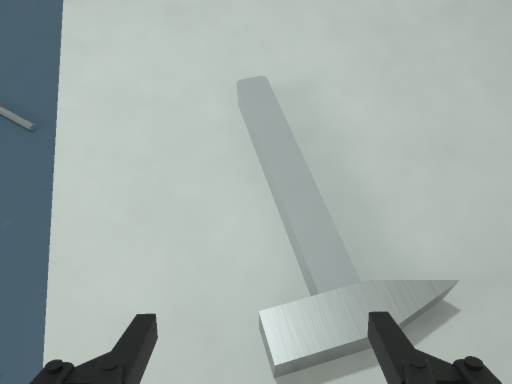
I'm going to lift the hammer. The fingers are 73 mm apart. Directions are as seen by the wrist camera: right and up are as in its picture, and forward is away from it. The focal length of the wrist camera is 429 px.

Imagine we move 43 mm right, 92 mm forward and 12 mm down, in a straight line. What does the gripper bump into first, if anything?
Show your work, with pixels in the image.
Path of the gripper's tip: (262, 325) to (336, 296)
Height above the table: 82 mm to 0 mm
After 66 mm, a finger hits the hammer at (394, 311).
Answer: The hammer

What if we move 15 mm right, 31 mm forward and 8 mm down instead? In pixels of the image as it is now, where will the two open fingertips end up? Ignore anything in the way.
(208, 323) and (383, 322)

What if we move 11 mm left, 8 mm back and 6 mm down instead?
(118, 351) and (341, 349)
